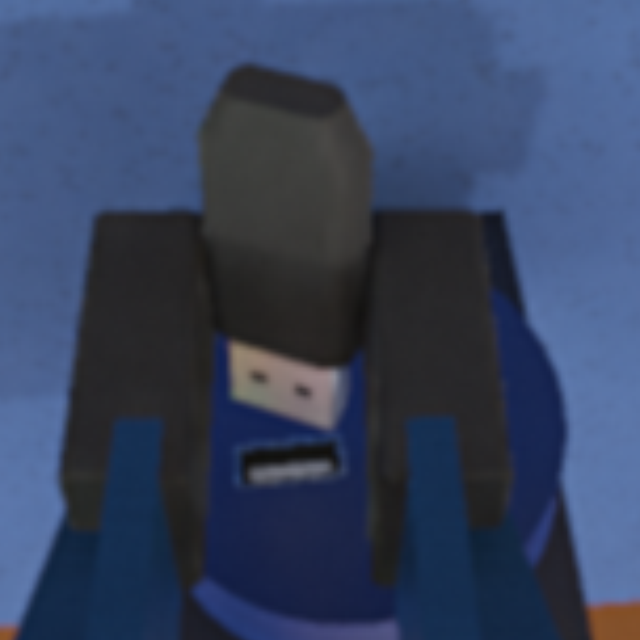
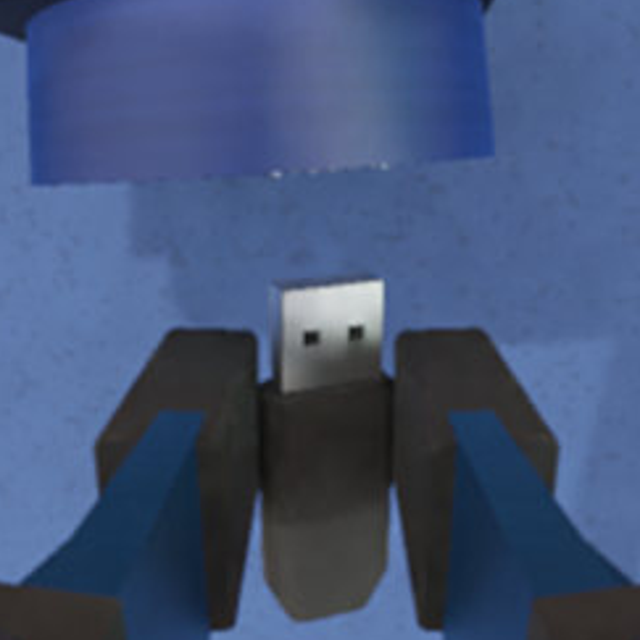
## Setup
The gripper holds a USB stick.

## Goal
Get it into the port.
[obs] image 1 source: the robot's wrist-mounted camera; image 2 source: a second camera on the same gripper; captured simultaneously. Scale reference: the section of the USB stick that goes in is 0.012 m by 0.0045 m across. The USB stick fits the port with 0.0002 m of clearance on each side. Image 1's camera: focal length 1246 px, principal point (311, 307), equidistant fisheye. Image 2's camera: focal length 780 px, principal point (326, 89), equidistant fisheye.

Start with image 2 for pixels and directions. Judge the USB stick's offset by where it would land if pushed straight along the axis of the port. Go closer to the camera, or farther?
Closer.
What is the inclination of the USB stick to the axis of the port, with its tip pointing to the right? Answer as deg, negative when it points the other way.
+4
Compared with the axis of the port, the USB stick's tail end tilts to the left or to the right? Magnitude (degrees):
4 degrees left
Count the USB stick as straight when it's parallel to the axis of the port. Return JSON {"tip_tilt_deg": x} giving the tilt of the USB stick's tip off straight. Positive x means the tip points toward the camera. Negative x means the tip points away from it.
{"tip_tilt_deg": 6}
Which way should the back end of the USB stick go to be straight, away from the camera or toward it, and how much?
Toward the camera, 6 degrees.
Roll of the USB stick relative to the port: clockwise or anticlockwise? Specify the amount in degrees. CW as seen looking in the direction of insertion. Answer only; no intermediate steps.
27 degrees clockwise
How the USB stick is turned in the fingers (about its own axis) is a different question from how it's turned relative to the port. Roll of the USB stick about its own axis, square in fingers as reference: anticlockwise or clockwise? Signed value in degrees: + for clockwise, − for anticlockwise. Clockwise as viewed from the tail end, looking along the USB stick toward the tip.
+22
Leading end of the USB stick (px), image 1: (289, 399)
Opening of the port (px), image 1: (289, 461)
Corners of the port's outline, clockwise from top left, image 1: (237, 449), (338, 438), (342, 473), (239, 484)
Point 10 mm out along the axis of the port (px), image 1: (281, 422)
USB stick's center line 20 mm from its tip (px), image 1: (287, 282)
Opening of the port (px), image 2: (328, 169)
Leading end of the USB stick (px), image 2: (326, 280)
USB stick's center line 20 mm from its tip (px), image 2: (326, 442)
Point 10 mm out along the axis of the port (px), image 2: (335, 261)
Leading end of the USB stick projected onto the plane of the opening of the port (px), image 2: (318, 170)
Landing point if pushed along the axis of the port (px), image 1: (298, 448)
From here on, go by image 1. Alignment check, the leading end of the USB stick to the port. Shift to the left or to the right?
Left
